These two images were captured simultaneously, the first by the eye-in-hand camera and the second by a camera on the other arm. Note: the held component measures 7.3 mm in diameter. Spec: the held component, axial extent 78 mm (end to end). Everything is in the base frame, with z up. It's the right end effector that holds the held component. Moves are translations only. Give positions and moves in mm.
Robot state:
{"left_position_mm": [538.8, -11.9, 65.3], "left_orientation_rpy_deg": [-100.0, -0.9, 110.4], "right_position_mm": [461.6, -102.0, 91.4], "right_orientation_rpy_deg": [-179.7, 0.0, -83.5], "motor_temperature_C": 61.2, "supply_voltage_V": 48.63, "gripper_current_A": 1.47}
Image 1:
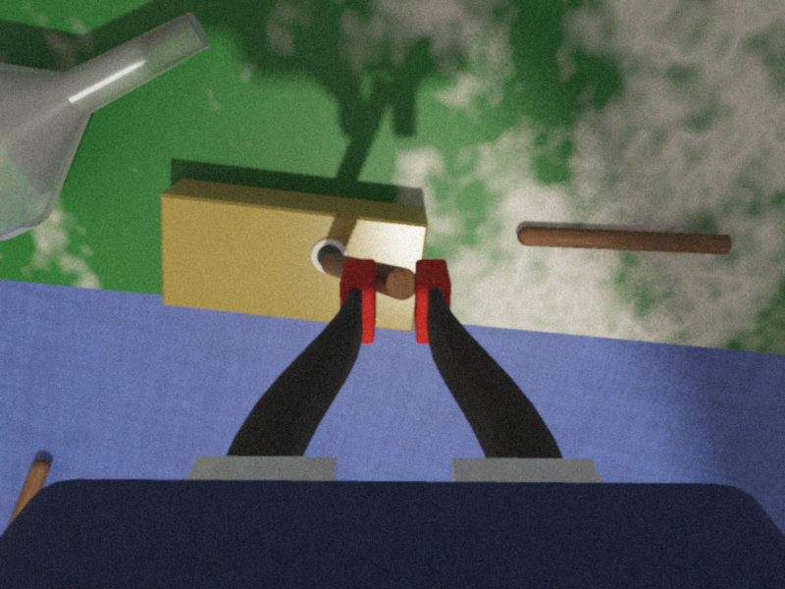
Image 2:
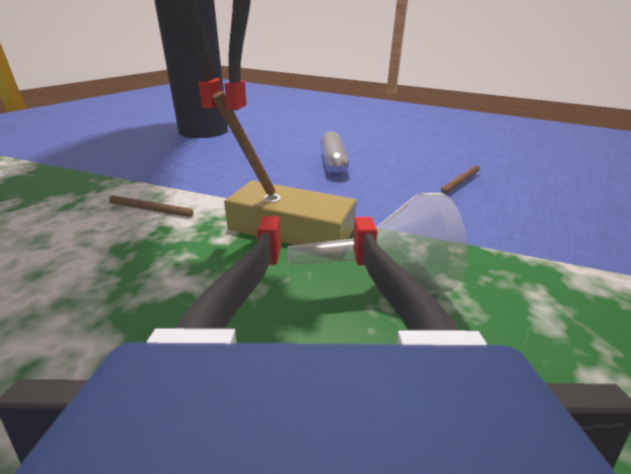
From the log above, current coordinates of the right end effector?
[461.6, -102.0, 91.4]
